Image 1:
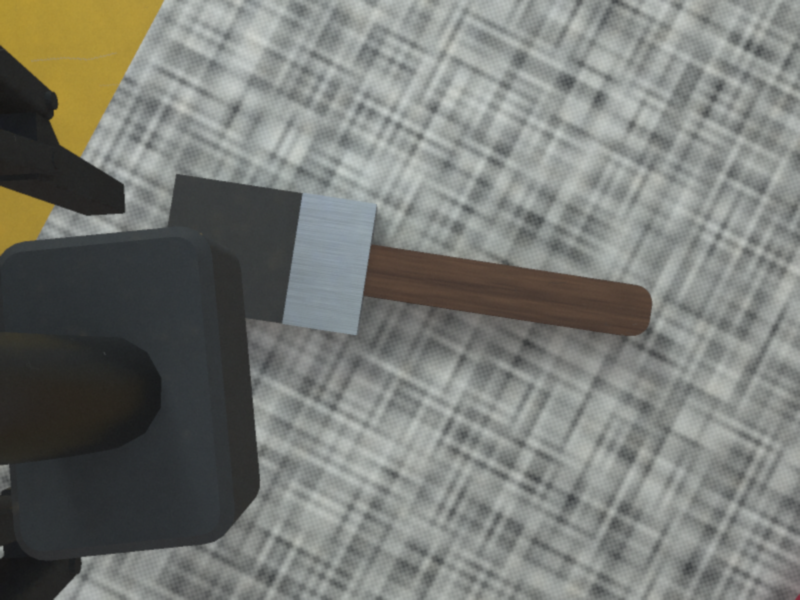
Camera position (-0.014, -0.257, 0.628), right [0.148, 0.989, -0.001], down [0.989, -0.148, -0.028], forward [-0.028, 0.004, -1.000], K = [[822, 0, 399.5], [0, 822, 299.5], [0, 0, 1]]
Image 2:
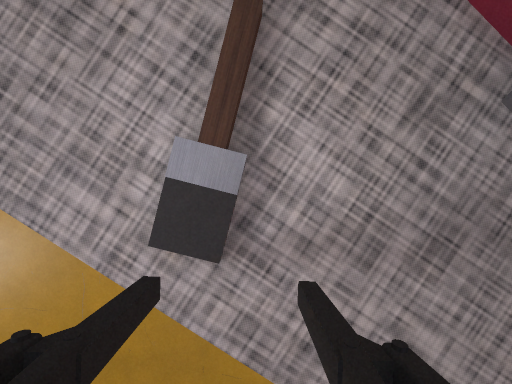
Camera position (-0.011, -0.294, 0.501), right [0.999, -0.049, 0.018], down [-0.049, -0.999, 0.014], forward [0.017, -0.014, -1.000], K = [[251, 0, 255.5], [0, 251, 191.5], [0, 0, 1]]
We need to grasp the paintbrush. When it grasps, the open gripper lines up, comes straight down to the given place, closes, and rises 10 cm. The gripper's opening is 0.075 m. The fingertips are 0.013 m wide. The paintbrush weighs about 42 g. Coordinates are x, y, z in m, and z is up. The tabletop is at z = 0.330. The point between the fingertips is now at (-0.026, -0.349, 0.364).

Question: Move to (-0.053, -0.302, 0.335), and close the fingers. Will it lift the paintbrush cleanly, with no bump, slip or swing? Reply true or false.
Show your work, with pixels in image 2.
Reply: Open fingertips: (129, 202) and (244, 207)
Their height above the table: 0.005 m
Way in: clear.
The fingers overlap it by 0.007 m from their tips.
Width at the pads: 0.050 m
Once gripped, the pads press on it about 15° from head-on.
Weight: about 42 g
Center of mass: (212, 150), 0.037 m horizontally from the middle of where it's gripped
The pads can hold that.
Answer: true

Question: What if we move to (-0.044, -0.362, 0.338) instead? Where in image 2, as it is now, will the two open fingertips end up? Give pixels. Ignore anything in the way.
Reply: (147, 293) and (262, 297)

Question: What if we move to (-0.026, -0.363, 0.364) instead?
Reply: (161, 314) and (299, 318)

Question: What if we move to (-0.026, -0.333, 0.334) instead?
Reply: (175, 247) and (288, 251)

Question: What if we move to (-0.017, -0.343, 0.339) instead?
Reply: (188, 264) and (304, 267)

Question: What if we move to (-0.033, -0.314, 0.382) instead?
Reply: (126, 231) and (286, 237)

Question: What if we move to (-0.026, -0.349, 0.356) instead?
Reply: (165, 283) and (295, 287)

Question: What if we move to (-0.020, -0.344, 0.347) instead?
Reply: (178, 269) and (301, 273)

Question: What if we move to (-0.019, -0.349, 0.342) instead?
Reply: (183, 274) and (302, 278)
